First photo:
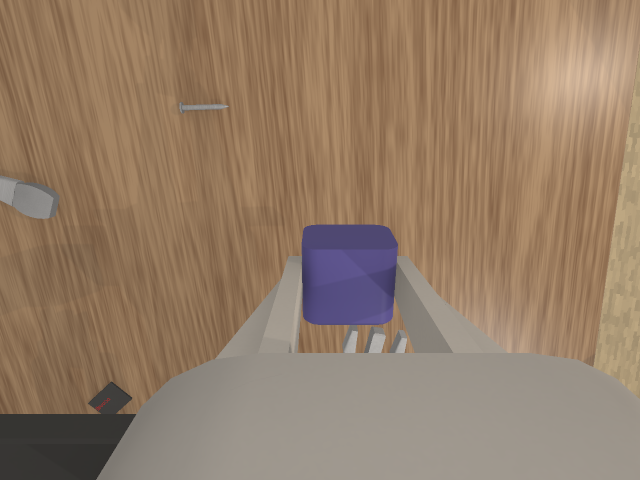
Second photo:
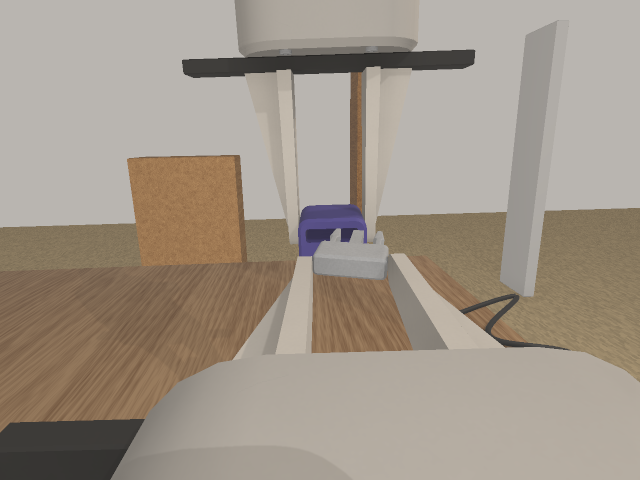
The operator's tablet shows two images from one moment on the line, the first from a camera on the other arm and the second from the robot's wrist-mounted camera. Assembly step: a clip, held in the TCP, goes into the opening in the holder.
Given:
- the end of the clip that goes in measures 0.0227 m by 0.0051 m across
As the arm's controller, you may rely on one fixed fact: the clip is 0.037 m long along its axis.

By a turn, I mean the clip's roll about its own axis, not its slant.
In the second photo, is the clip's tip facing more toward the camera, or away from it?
away
